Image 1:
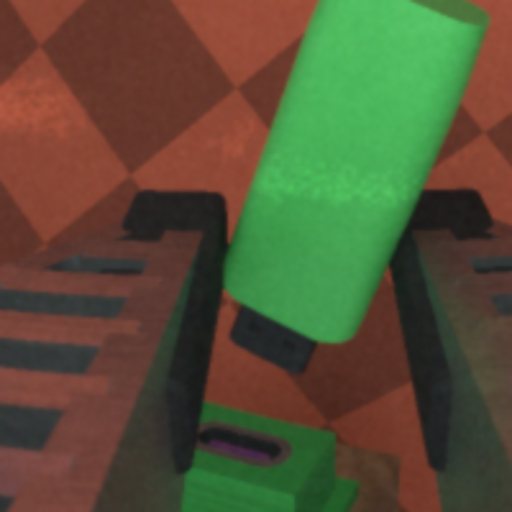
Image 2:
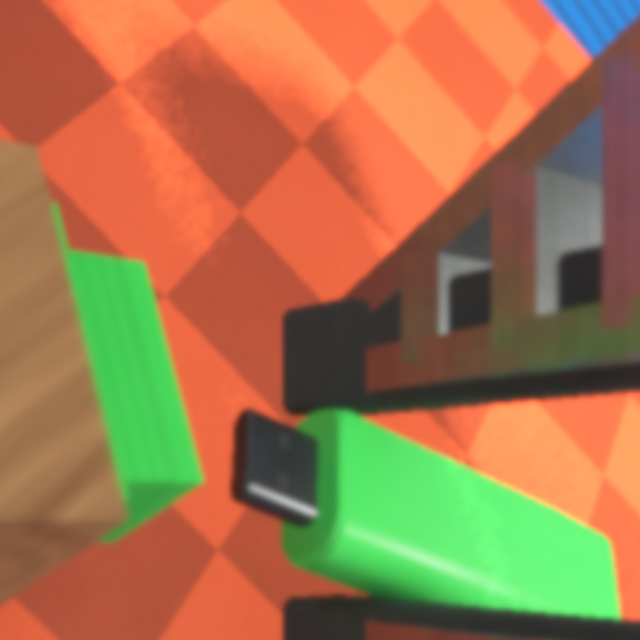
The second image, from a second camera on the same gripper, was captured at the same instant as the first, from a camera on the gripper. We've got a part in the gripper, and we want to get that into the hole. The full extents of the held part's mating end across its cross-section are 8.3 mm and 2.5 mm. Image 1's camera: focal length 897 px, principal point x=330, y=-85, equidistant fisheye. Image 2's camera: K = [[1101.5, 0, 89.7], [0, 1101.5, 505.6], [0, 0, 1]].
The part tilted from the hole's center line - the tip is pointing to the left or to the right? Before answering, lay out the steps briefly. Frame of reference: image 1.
Tip at x=266, y=353
30 mm back along its center line: x=372, y=94
If it were straight, that would be at x=259, y=60
The difference has a component of 108.3 px to the right
At about 11.75 px/mm, that's 108.3 / 11.75 = 9.2 mm
Its rear end leans asin(9.2 / 30) = 18° that way, so its tip points to the left
Final answer: Left
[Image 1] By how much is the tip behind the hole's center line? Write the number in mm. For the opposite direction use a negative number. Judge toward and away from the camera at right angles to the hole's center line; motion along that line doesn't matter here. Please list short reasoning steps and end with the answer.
Image 1: tip at x=266, y=353, hole at x=239, y=443
Image 2: tip at x=239, y=452, hole at x=128, y=404
Let g be the gap along the axis, d the offset away from image 1's camera, and s the offset to the right in image 1
s ≈ 3.1 mm
In image 1 it looks 8.9 mm out along the axis: 0.78 g + 0.62 d - 0.01 s = 8.9
In image 2 it looks 8.8 mm out along the axis: 0.81 g - 0.59 d + 0.02 s = 8.8
Solving: g = 11.1 mm, d = 0.4 mm
Final answer: 0.4
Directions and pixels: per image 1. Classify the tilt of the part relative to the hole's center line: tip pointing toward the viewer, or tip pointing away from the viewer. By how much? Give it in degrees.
Away, 10°
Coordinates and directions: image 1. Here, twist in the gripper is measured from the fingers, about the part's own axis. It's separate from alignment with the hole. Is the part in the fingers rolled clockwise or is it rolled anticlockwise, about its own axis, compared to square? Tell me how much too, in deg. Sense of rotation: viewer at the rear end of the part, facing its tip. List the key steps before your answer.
Across its tip, its midline runs from x=229, y=334 to x=303, y=372
Square in the fingers, that would run from x=225, y=343 to x=306, y=363
So it's rolled about 22° clockwise
Final answer: Clockwise, 22°
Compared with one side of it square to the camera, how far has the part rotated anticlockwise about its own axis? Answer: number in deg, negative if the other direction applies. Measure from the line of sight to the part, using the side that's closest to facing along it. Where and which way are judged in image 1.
-9
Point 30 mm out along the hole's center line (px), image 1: x=226, y=181
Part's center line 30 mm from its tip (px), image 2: x=509, y=567
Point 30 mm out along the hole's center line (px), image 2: x=407, y=423
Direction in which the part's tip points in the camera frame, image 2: [-0.85, -0.32, -0.41]
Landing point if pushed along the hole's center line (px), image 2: x=123, y=448
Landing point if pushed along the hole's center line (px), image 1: x=269, y=440
